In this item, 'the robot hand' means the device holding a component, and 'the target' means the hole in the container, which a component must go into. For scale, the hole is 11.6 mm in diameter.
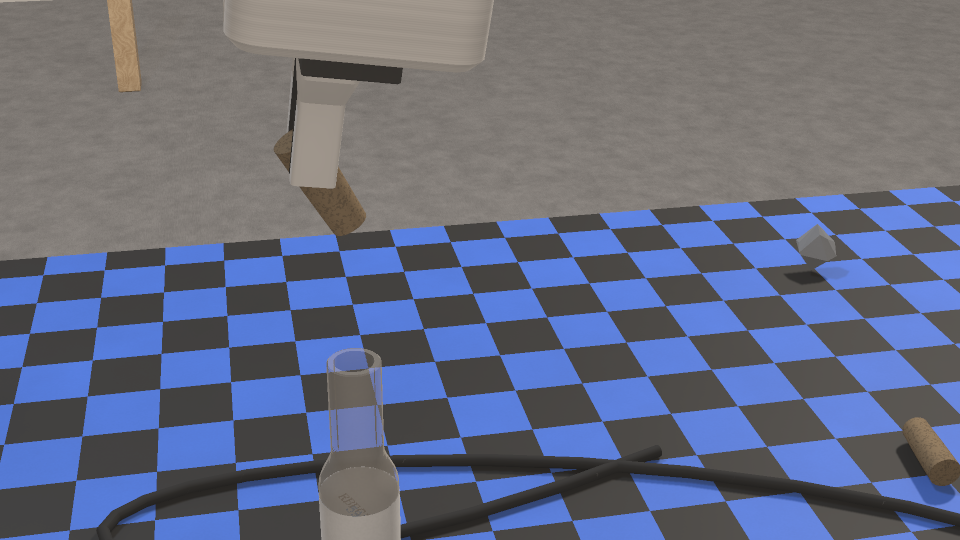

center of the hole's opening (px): (353, 361)
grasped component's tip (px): (349, 223)
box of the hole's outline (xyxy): [333, 350, 374, 372]
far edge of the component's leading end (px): (348, 213)
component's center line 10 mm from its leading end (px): (330, 194)
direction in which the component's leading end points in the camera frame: [0.43, 0.72, 0.54]
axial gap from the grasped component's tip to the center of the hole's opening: 43.5 mm
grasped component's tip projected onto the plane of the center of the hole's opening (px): (355, 362)
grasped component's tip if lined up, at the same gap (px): (348, 221)

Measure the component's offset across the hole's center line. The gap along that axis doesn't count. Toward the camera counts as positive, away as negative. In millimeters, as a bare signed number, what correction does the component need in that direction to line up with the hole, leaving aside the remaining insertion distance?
-0.9

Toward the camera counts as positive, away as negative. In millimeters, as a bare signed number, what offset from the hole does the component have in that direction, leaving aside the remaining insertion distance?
0.9

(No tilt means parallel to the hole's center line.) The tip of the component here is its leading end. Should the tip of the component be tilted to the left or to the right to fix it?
The tip should be tilted to the left.

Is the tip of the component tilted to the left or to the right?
The tip is tilted to the right.

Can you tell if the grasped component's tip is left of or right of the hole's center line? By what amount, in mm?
0.4 mm right

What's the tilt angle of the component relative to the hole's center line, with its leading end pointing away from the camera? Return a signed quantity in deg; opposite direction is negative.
6

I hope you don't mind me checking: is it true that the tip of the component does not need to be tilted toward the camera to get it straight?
No
